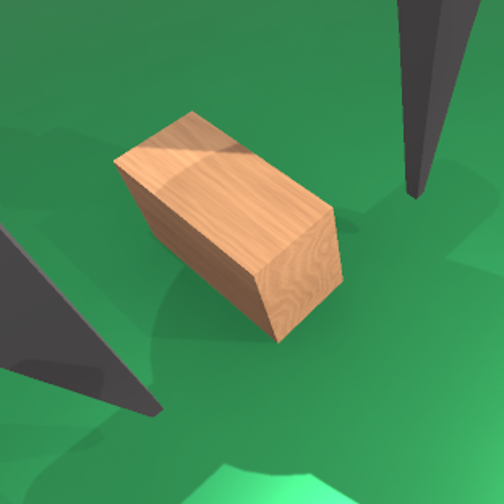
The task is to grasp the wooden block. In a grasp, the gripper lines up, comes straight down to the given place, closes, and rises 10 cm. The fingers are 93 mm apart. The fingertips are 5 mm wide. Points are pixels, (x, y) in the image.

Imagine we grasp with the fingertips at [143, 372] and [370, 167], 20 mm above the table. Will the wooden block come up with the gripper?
Yes
